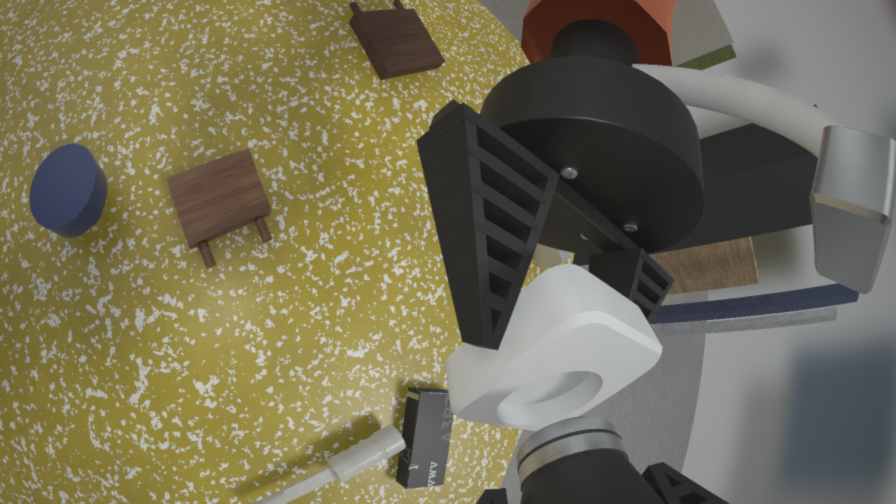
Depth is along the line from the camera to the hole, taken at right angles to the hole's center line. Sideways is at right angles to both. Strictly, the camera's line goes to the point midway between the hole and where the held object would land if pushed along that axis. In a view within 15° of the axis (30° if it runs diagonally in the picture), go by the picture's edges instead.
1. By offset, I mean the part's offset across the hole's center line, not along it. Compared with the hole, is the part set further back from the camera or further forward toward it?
Further back
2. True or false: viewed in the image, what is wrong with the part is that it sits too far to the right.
True
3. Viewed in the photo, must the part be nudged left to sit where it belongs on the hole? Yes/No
Yes
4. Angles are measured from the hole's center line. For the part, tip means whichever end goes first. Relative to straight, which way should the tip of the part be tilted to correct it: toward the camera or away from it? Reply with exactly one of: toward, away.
toward
